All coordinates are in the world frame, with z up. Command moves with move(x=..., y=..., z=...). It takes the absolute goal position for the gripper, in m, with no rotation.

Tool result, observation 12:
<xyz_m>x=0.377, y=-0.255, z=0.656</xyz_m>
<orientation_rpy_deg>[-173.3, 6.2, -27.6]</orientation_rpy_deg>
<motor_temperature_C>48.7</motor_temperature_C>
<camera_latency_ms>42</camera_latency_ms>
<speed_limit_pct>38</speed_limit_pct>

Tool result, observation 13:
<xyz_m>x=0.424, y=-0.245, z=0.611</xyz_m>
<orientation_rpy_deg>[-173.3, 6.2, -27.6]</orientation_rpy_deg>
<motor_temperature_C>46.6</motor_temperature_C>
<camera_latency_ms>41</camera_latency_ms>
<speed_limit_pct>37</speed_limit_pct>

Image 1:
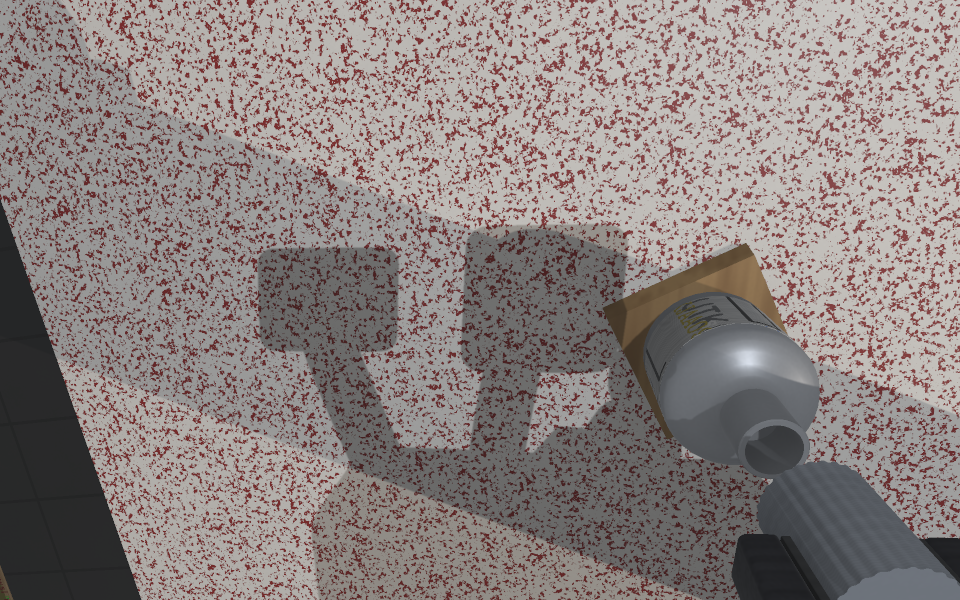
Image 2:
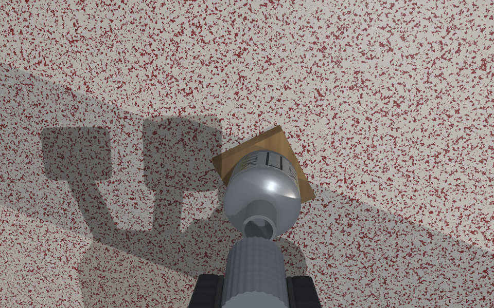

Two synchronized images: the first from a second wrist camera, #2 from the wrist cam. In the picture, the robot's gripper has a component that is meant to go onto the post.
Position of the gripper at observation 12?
x=0.377, y=-0.255, z=0.656
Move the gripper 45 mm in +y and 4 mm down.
move(x=0.424, y=-0.200, z=0.607)
